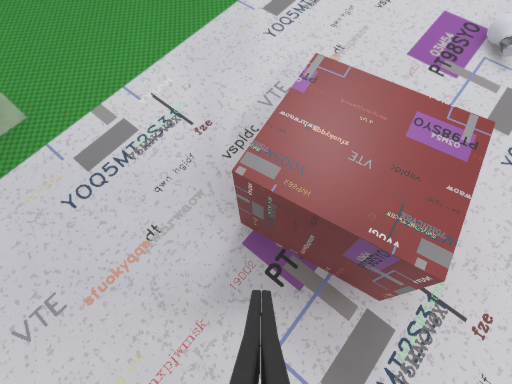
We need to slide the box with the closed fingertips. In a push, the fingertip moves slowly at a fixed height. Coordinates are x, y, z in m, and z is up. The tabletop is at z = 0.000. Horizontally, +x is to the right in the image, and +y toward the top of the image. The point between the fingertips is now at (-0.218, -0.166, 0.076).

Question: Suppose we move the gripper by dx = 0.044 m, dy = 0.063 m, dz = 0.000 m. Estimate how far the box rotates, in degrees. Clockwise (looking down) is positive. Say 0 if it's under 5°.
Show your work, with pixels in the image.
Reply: The push goes from (261, 309) to (343, 183).
In the image, it goes mostly up.
The center of mass is at (348, 180). Projected to the push's height, it's at (364, 151).
The push's line passes through the center of mass.
Pushing up, through the center of mass, slides it with almost no turn.
Answer: 0
